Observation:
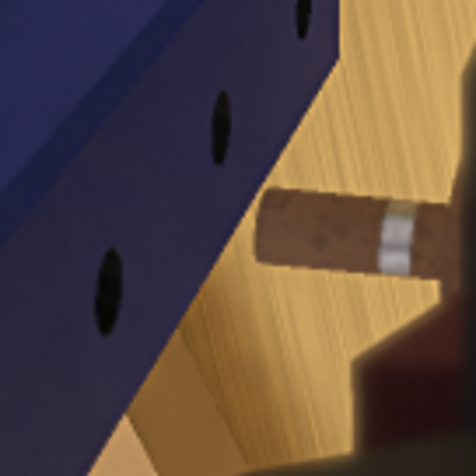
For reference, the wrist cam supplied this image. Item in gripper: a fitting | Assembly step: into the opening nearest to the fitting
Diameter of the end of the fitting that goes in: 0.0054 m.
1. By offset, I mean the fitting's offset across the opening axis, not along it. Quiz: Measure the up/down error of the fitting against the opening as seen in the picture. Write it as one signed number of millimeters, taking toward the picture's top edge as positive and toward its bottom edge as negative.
+5.2 mm
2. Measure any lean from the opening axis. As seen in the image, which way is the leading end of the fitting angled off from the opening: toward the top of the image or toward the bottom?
top
